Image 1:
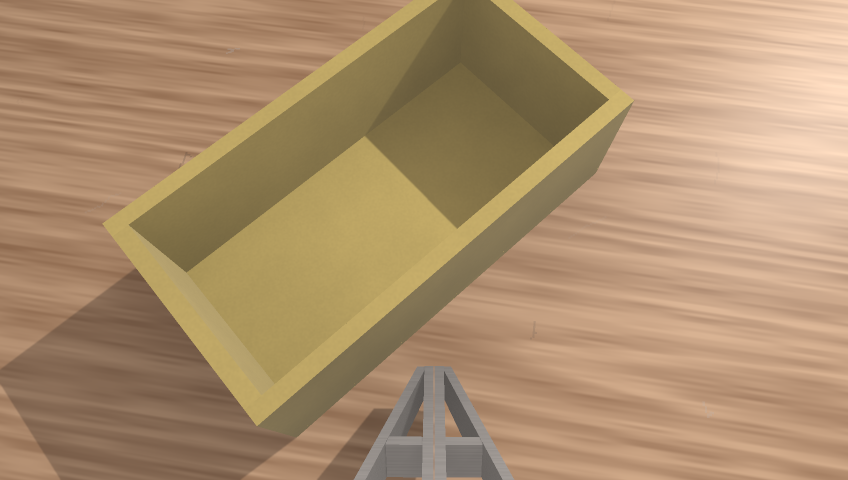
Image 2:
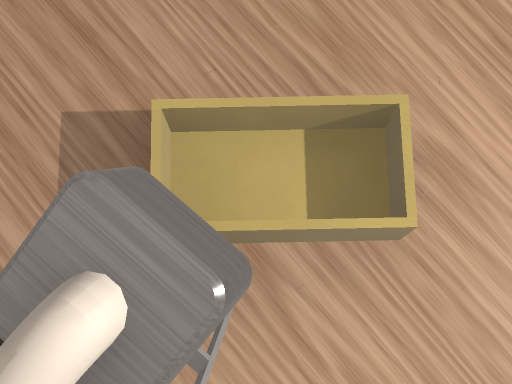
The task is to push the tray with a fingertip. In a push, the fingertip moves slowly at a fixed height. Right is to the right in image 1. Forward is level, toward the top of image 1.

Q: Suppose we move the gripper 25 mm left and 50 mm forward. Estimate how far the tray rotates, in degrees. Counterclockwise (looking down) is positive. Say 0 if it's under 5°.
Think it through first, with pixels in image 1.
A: The push goes from [434, 380] to [337, 189].
In image 1, it goes mostly up.
The center of mass is at [384, 201]. Projected to the push's height, it's at [386, 210].
The push's line passes left of the center of mass.
Pushing up, left of the center of mass, turns it clockwise.
Answer: -30
